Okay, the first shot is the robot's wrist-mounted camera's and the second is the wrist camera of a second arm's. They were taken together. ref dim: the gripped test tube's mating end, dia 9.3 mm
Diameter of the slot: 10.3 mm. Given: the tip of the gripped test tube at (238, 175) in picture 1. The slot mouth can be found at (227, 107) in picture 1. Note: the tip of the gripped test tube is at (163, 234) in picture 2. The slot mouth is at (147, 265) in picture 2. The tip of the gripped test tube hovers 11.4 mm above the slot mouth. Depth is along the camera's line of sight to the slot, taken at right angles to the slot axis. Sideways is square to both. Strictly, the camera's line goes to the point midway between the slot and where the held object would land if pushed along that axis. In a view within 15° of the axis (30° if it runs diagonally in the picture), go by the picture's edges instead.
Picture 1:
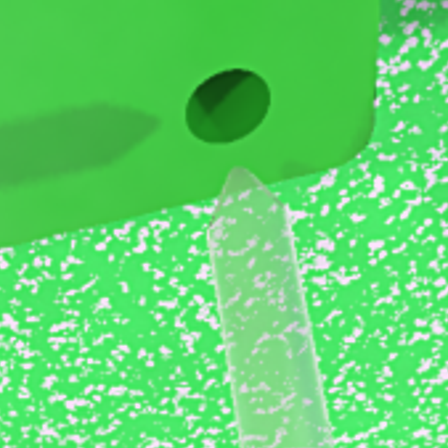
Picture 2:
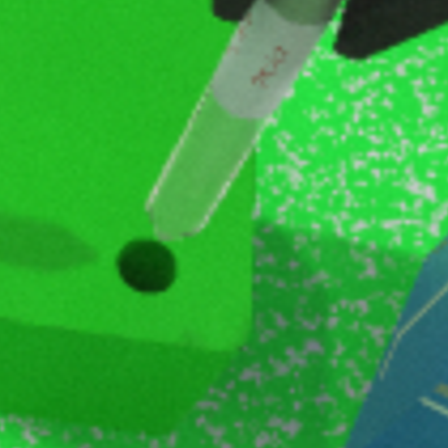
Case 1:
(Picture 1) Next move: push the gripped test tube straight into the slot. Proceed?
Yes. It's lined up and straight, so slide it straight in.
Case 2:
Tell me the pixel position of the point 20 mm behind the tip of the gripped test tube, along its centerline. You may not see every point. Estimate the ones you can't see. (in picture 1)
(261, 304)
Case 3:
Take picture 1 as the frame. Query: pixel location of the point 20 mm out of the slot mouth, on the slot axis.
(250, 228)
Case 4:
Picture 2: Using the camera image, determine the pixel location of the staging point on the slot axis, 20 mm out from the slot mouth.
(179, 210)
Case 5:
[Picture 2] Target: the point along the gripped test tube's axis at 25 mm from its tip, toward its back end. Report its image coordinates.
(208, 157)
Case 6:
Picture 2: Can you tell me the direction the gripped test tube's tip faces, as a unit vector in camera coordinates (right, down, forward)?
[-0.06, 0.42, 0.91]
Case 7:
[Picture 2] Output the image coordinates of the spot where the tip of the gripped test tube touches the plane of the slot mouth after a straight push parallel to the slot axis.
(145, 265)
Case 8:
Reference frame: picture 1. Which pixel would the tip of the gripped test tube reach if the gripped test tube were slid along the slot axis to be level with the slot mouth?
(225, 107)
